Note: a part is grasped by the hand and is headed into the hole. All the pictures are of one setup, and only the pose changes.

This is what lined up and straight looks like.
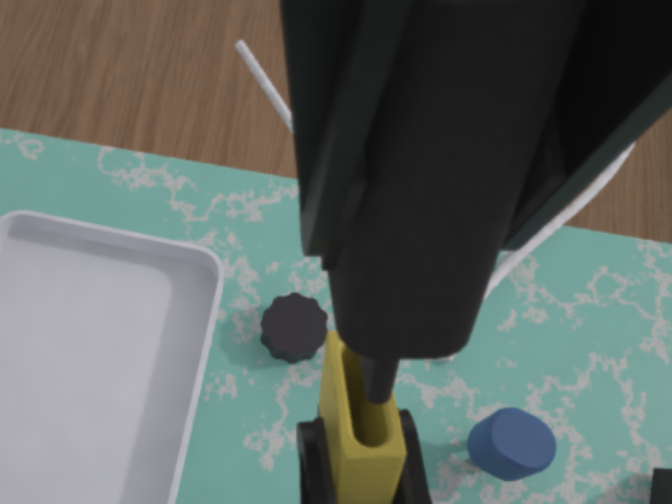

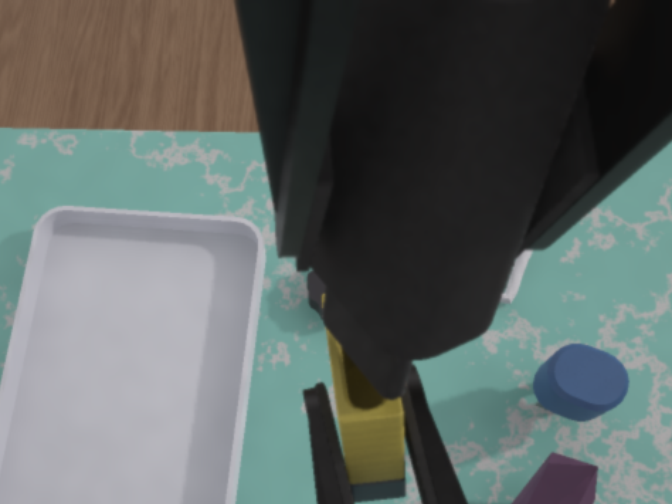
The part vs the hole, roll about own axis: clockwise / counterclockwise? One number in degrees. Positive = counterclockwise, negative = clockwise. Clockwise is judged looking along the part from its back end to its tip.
+26
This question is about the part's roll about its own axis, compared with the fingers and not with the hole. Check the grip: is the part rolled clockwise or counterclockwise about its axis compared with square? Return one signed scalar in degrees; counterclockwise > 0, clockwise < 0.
+26

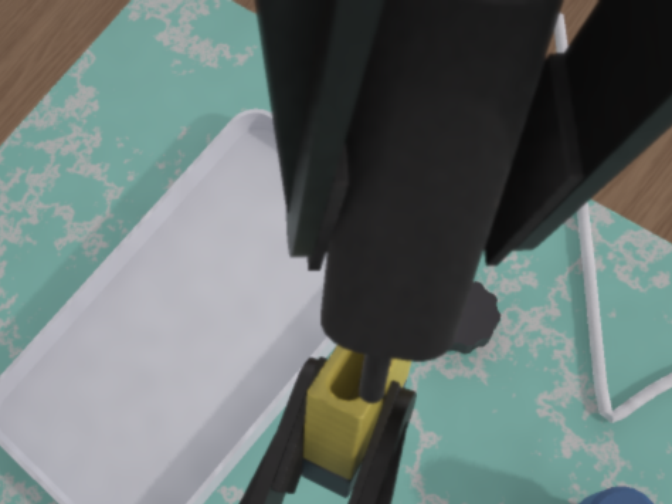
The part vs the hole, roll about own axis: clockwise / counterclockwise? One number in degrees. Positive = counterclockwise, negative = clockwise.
+18
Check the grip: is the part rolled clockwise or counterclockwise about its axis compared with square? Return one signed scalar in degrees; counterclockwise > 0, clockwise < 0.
-15

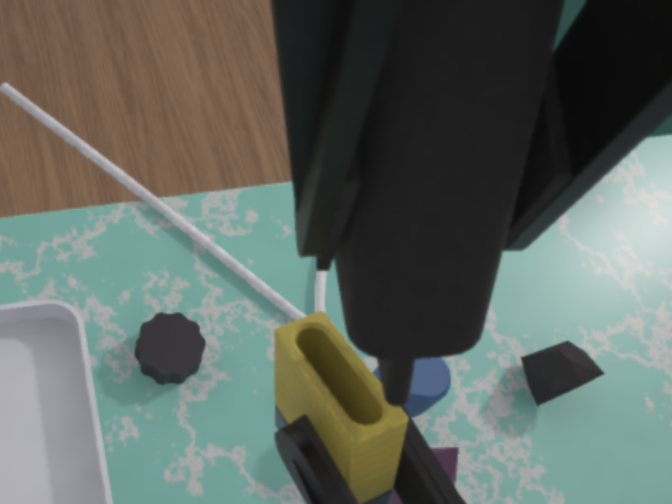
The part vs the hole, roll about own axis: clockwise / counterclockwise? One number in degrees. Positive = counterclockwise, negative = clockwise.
-25
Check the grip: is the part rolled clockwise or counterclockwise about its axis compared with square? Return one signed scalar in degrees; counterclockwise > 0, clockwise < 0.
0

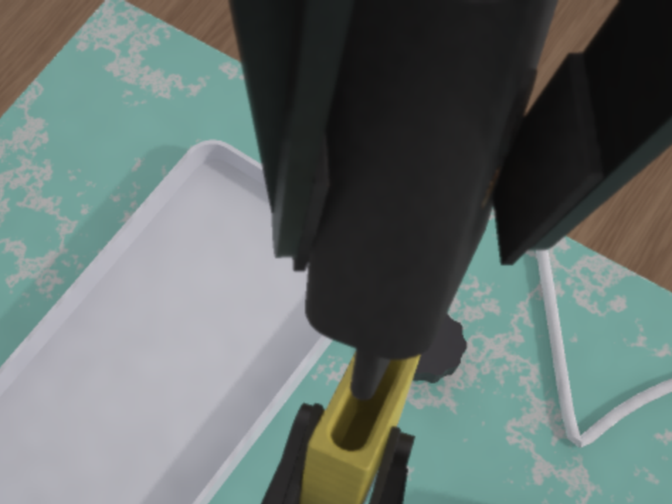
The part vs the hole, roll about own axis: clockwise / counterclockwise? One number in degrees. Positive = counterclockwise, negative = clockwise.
-1
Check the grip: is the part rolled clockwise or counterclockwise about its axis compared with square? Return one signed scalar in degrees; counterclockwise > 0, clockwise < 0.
-29

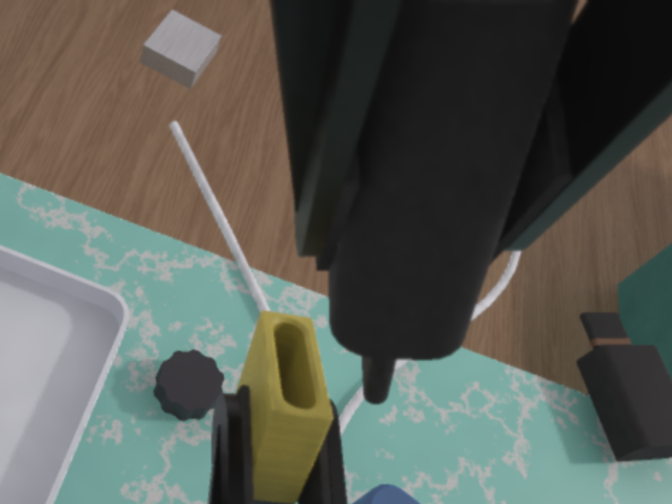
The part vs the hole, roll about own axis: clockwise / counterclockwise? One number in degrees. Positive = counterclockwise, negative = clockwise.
-5
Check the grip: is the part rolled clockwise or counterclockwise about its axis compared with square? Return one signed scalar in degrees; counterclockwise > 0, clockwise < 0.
-5

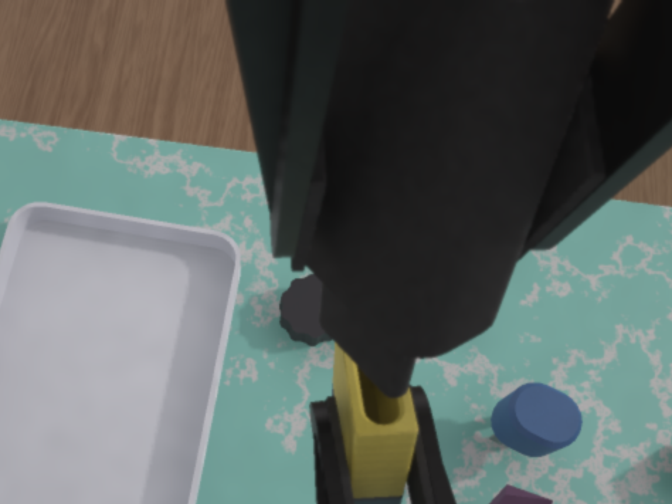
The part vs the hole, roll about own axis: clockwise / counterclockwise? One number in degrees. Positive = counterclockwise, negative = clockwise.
+31
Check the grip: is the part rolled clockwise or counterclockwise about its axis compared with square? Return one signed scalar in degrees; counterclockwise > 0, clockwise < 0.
+31

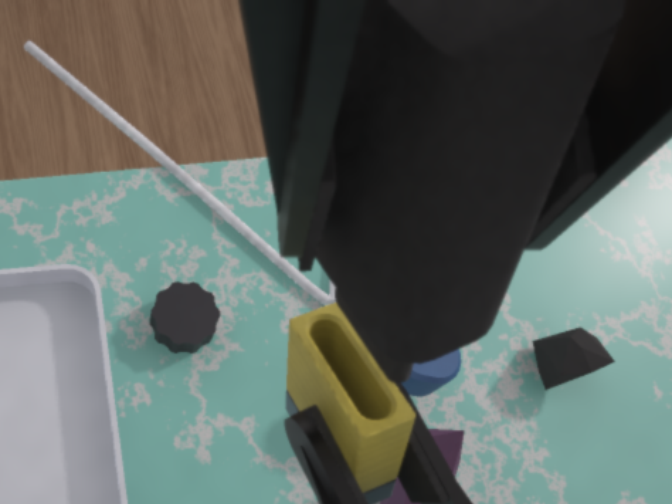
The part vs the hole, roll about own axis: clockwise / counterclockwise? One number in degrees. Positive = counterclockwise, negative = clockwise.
+1
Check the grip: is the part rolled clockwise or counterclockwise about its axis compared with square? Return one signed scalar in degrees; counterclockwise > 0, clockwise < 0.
+23
